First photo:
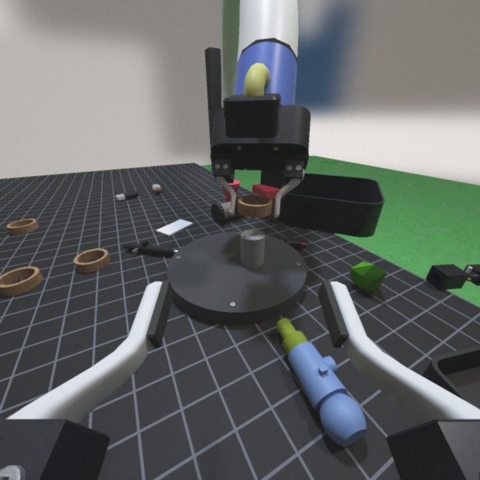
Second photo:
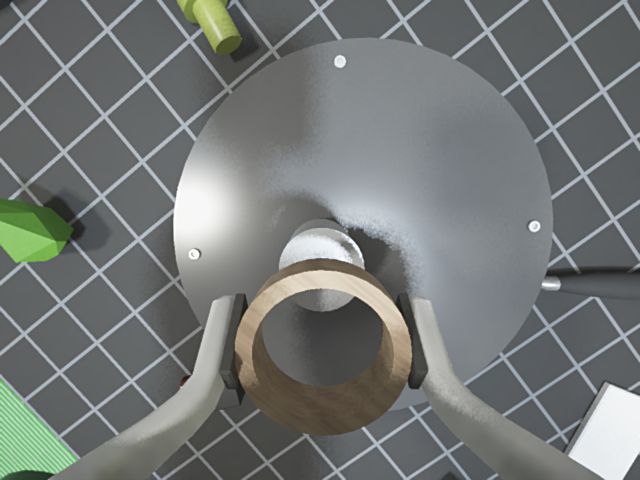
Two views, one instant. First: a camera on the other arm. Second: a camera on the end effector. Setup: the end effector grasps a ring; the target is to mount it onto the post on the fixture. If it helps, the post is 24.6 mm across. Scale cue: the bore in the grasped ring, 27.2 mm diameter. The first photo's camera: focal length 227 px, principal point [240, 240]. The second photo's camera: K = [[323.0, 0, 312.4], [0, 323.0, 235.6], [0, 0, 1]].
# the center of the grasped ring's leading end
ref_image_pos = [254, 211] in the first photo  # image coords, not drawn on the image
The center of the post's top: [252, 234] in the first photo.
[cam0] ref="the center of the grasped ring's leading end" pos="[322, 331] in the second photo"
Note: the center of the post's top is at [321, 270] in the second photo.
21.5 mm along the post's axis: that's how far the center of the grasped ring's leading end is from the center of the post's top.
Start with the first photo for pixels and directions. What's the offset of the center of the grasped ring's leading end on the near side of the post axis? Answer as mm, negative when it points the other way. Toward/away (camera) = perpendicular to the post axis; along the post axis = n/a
-9
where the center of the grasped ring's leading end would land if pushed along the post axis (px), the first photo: [254, 230]
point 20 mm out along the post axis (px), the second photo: [322, 291]
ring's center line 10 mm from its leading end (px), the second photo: [322, 354]
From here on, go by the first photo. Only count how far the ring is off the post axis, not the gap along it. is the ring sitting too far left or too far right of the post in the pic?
too far right
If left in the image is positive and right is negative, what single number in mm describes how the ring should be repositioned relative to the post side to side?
+1 mm
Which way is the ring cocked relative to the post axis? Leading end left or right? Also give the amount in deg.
1 deg left
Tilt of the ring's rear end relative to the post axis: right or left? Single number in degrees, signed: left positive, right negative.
-1
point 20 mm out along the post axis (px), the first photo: [253, 215]
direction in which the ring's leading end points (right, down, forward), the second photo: [0.03, -0.15, 0.99]
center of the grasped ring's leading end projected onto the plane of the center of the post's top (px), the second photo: [321, 299]
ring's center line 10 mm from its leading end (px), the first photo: [255, 201]
